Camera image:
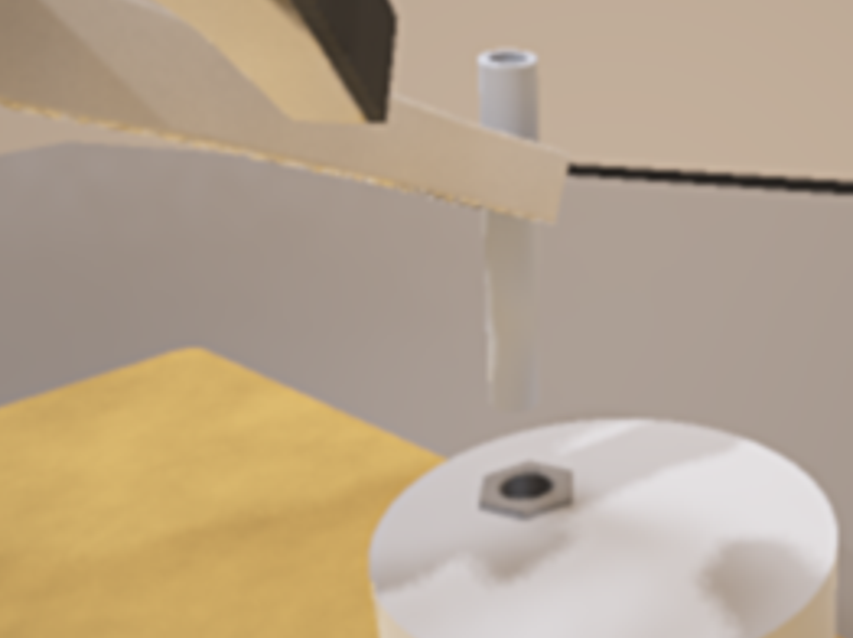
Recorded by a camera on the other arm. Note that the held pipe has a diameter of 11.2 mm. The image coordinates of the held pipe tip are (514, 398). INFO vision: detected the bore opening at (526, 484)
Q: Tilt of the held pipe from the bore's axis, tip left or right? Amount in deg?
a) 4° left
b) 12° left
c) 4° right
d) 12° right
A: a
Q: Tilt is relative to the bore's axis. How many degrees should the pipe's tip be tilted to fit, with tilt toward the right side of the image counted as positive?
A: 4°
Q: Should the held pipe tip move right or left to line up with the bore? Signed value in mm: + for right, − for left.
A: 0.8
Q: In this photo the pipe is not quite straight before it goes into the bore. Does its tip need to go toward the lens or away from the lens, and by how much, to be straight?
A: Toward the lens, 10°
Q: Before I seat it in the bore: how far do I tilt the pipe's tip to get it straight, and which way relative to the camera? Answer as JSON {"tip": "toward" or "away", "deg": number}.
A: {"tip": "toward", "deg": 10}
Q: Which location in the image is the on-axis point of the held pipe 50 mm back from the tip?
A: (510, 194)
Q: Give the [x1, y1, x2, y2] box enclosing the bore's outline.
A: [499, 471, 553, 499]
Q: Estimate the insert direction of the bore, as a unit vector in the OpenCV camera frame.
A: [0.06, 0.94, 0.34]
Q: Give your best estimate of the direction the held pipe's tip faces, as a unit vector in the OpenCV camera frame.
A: [-0.03, 0.87, 0.48]
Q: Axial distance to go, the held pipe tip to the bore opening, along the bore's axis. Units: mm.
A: 22.6 mm
